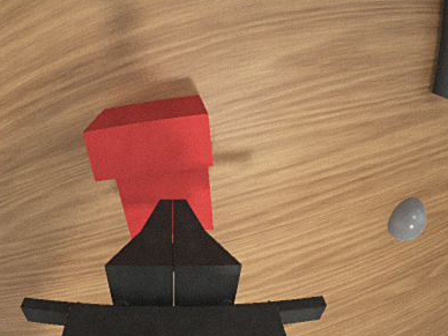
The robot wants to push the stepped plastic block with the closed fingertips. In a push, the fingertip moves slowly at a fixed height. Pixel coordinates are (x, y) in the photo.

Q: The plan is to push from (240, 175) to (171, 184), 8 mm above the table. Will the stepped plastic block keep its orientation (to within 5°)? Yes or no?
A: No
